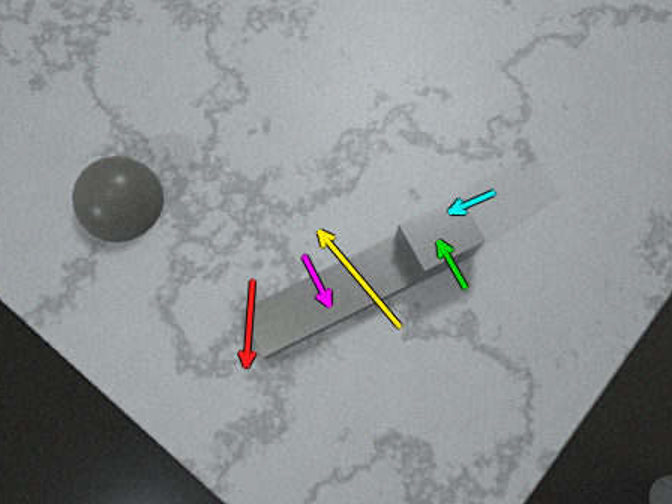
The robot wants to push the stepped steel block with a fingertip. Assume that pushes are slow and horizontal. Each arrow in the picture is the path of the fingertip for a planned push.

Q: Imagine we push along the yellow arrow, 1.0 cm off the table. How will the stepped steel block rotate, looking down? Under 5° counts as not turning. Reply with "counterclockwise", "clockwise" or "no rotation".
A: clockwise
